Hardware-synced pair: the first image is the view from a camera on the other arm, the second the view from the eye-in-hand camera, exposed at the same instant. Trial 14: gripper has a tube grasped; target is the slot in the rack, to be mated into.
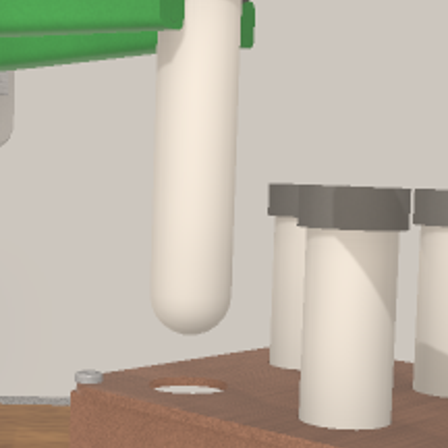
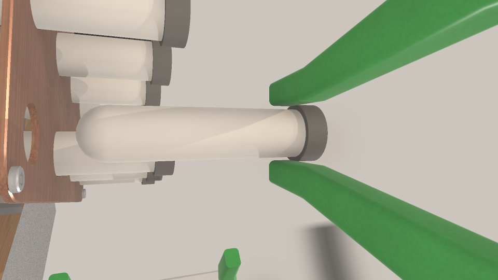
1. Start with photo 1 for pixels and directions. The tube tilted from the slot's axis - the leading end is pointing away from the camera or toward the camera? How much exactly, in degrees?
0 degrees
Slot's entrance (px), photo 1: (188, 384)
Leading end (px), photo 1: (189, 334)
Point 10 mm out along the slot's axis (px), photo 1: (189, 340)
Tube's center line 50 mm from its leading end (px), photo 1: (196, 108)
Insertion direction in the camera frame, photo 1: [-0.04, 1.00, 0.07]
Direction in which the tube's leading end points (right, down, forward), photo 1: [-0.04, 1.00, 0.07]
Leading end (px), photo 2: (76, 134)
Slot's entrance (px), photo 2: (32, 134)
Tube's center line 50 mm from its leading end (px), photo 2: (233, 133)
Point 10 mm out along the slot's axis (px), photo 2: (71, 134)
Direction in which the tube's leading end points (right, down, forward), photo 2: [-0.93, 0.01, -0.36]
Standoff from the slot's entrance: 11 mm
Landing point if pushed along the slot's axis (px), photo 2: (32, 134)
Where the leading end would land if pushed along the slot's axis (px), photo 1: (187, 384)
